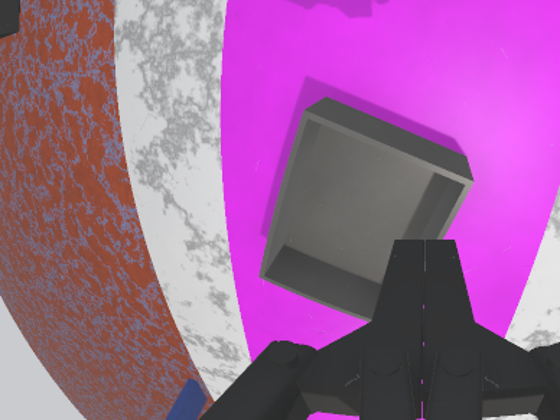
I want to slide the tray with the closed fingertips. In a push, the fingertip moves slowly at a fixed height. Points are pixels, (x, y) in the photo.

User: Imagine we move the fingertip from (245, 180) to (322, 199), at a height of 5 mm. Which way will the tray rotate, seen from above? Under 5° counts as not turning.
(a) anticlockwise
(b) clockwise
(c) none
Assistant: c
